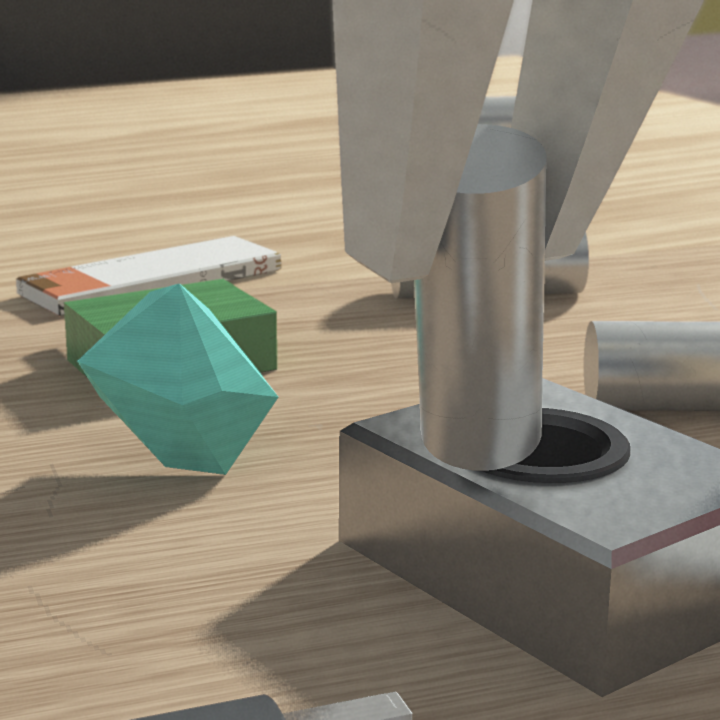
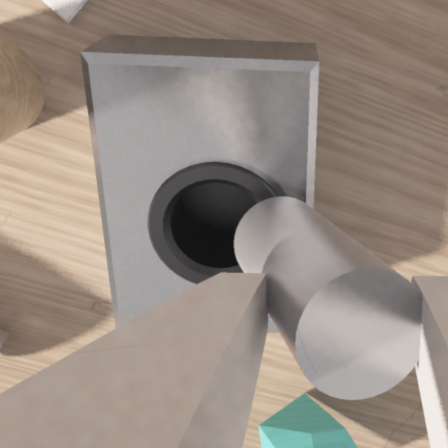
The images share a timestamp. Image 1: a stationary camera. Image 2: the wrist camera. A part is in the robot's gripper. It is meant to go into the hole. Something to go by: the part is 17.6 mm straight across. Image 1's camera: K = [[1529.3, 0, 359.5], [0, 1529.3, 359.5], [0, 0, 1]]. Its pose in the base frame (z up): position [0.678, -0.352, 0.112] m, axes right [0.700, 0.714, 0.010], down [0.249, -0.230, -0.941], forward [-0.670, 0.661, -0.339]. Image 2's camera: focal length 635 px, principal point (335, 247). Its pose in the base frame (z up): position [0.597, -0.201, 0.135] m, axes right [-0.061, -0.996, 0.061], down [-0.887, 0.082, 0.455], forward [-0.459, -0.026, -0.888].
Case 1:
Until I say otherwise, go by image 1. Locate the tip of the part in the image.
(481, 430)
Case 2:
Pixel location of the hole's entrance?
(540, 439)
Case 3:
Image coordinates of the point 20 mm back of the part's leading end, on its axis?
(479, 319)
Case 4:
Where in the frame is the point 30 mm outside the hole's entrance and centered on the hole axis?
(551, 248)
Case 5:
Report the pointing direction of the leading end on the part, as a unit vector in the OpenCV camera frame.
[0.06, 0.79, 0.61]
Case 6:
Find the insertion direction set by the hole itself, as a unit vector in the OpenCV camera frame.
[-0.01, 0.94, 0.34]
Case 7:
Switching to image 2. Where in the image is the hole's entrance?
(217, 229)
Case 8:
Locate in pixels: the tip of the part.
(280, 242)
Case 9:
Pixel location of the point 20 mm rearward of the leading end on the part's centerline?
(308, 273)
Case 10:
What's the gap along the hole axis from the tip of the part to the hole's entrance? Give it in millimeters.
4.3 mm
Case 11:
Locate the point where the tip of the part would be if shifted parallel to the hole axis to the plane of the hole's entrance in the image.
(280, 232)
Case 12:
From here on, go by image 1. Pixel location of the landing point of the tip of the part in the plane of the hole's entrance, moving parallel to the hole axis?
(480, 457)
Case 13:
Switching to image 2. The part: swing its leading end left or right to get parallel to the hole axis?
Right
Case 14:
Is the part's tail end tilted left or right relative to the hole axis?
Right
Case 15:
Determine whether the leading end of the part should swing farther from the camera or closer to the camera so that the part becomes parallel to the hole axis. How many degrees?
13° closer
